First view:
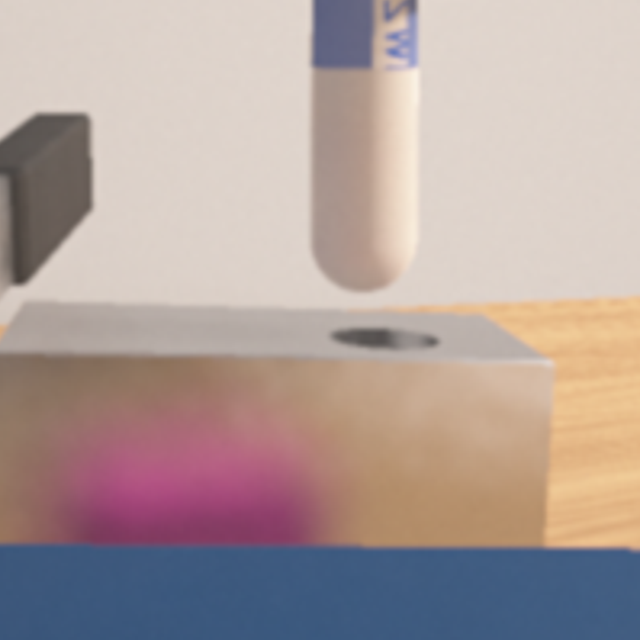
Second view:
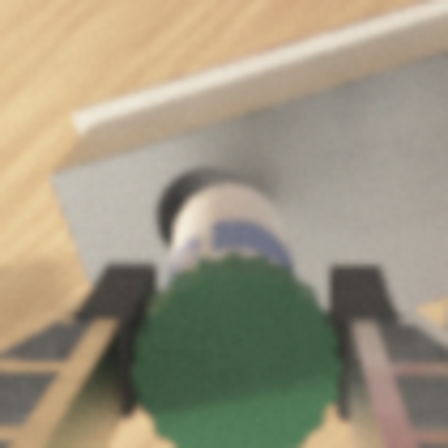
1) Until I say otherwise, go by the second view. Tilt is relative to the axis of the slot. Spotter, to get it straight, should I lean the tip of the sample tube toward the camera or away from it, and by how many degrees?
Toward the camera, 5°

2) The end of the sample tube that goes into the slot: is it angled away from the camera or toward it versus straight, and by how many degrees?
Away from the camera, 5°

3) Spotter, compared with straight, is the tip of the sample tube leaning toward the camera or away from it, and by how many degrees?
Away from the camera, 5°

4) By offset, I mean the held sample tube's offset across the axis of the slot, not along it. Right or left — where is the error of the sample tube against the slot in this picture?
Right

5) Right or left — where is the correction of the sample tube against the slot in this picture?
Left

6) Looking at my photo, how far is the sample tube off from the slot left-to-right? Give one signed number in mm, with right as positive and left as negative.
+3.3 mm

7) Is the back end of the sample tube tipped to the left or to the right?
right
